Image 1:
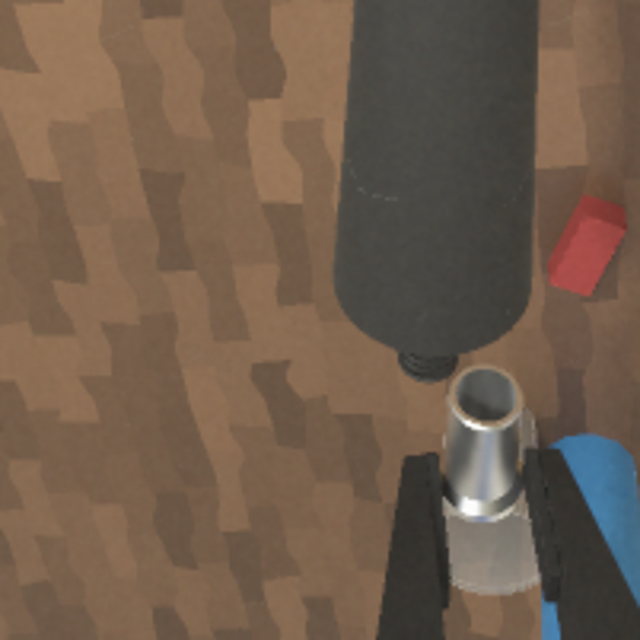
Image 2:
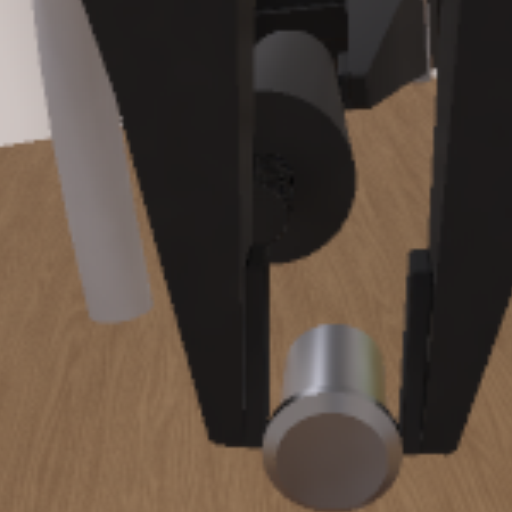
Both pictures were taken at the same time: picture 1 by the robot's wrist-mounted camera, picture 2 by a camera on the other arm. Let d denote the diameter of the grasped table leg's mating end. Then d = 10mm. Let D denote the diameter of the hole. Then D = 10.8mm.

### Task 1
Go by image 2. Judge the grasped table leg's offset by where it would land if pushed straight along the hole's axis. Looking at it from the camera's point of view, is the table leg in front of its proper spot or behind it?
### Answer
front
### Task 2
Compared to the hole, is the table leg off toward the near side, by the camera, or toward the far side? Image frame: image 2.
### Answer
Toward the near side, 11.4 mm.
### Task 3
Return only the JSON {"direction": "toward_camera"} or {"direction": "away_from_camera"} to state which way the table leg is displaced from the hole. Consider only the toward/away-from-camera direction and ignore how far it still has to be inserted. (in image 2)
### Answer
{"direction": "toward_camera"}
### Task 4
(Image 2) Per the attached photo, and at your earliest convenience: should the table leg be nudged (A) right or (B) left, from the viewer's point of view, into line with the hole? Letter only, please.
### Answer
A
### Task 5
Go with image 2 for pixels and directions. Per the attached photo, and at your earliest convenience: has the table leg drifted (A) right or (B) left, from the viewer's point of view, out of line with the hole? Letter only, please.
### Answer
B
